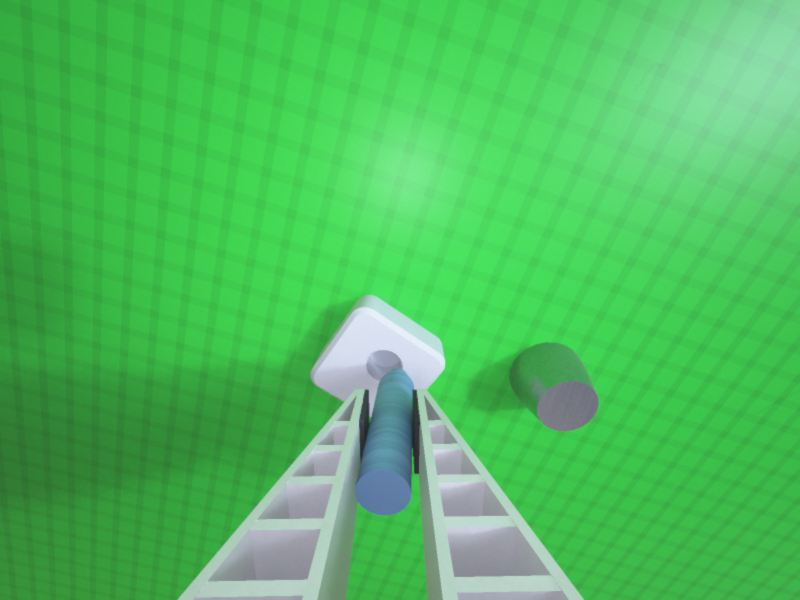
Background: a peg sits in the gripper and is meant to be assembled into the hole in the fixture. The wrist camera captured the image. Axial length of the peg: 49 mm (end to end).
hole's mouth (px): (383, 367)
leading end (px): (397, 377)
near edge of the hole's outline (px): (384, 351)
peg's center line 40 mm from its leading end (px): (386, 461)
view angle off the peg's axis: 29°
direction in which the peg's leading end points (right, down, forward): [0.04, -0.27, 0.96]
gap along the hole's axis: 4.7 mm
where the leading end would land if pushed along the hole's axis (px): (398, 369)
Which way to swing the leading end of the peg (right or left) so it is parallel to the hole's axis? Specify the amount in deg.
left, 2°
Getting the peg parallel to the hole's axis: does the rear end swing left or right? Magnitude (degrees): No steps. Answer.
right, 2°
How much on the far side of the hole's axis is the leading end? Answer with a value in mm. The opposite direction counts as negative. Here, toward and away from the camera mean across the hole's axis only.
0.4
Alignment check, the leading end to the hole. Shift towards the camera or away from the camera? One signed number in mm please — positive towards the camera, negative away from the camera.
0.4
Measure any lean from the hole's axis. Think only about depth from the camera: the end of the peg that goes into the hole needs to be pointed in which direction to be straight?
Toward the camera
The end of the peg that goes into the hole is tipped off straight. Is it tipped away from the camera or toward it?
away
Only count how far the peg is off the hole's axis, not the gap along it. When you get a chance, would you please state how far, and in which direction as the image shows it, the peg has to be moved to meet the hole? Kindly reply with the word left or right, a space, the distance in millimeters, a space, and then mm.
left 5.5 mm
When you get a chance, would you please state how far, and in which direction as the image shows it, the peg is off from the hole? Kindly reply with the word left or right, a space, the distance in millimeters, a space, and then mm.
right 5.5 mm
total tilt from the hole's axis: 4°
